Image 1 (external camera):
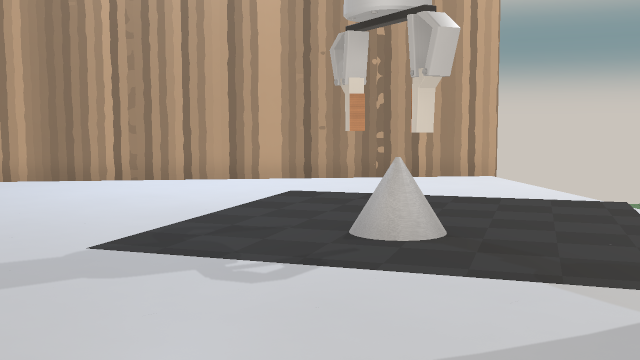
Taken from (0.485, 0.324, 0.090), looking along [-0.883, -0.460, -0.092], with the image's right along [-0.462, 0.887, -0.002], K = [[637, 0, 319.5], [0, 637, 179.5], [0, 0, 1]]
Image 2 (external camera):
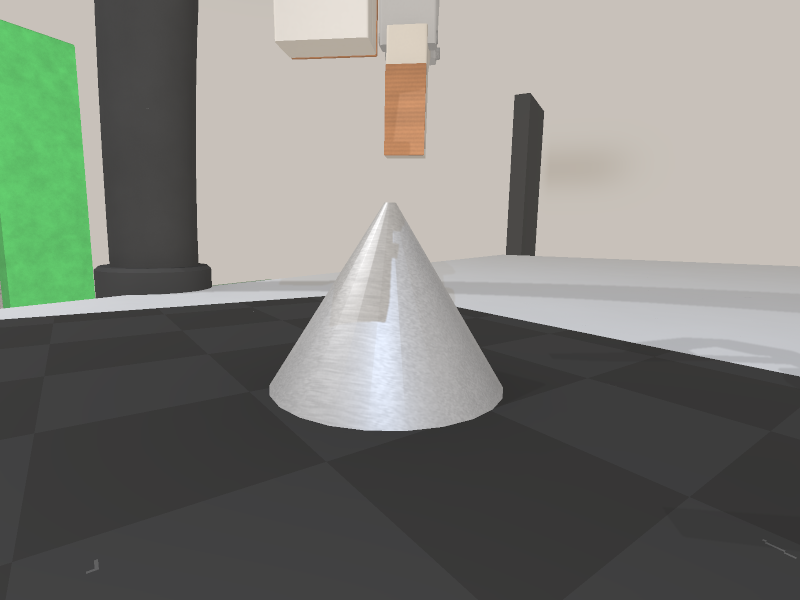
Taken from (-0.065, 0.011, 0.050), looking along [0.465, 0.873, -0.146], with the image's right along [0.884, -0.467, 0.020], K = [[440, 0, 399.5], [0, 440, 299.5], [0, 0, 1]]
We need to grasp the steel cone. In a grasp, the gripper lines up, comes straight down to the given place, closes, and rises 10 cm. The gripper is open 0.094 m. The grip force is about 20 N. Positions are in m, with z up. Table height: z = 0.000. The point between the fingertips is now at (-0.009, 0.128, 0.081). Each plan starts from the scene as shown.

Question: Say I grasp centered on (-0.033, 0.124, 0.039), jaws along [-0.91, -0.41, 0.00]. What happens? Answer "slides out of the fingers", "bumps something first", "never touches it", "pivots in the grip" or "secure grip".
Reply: bumps something first

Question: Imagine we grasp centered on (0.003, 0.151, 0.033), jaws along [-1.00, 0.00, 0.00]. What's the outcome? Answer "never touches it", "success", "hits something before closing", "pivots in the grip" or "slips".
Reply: slips

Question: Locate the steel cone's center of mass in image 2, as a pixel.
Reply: (387, 336)
